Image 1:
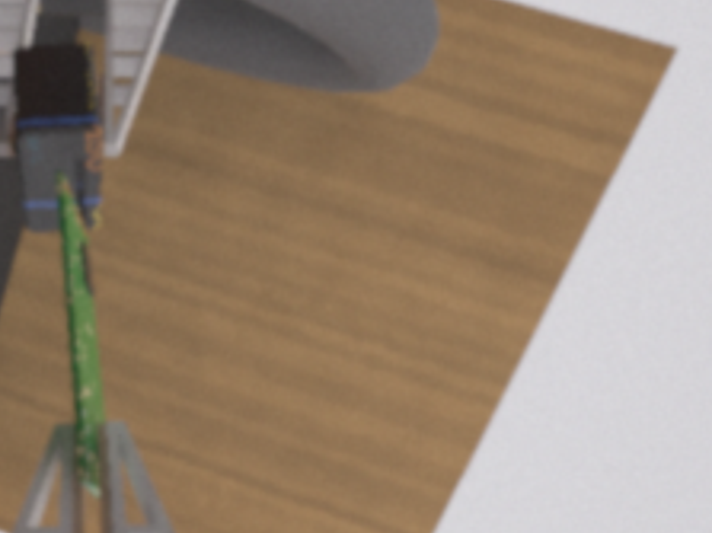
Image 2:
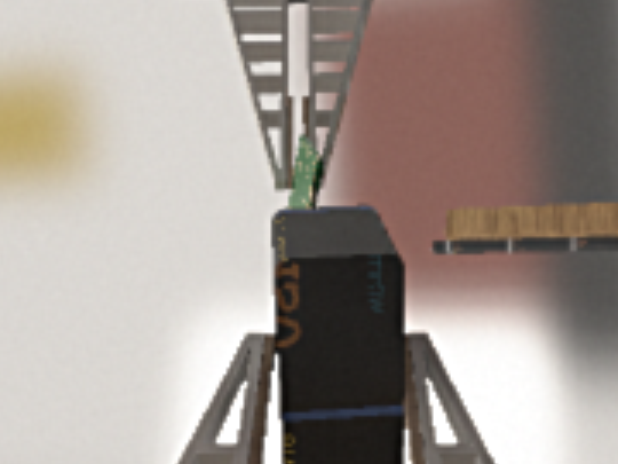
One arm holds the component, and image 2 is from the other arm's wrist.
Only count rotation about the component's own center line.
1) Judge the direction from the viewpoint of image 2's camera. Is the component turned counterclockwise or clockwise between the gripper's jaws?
clockwise

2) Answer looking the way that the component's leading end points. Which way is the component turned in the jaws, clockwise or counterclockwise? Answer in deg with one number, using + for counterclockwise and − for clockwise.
10.7

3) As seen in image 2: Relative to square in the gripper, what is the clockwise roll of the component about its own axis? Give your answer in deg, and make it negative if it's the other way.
10.7
